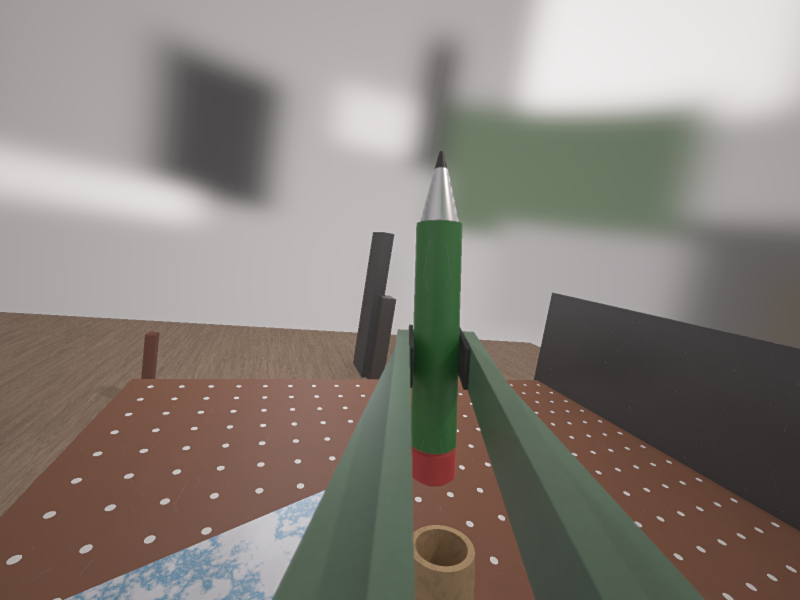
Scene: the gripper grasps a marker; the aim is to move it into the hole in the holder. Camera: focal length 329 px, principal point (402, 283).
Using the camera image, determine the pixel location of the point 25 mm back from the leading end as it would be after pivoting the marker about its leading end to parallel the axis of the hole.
(434, 384)
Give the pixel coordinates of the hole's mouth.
(441, 546)
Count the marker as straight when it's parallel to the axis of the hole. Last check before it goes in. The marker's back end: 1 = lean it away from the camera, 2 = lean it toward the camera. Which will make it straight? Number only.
1
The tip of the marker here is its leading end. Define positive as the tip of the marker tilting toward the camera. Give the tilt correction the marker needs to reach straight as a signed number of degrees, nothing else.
5
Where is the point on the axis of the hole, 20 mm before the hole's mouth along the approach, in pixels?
(443, 472)
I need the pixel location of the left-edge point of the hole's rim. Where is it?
(415, 542)
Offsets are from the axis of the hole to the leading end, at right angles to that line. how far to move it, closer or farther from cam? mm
farther, 2.0 mm
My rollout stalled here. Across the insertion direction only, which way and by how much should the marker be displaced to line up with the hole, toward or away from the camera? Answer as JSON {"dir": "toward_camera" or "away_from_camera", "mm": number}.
{"dir": "away_from_camera", "mm": 2.0}
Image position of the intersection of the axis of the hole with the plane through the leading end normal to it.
(443, 472)
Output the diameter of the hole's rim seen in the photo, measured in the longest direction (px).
53
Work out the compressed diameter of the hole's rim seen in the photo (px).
36
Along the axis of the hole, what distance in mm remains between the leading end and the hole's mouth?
20.0 mm
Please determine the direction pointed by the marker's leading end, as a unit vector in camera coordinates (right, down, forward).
[-0.03, 1.00, -0.01]
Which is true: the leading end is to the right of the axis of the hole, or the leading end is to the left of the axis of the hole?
Left
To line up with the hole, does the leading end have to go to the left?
No
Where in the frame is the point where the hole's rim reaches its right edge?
(467, 549)
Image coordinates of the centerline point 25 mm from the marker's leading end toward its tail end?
(434, 386)
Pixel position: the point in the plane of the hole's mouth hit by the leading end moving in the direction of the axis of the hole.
(429, 549)
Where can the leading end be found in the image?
(432, 474)
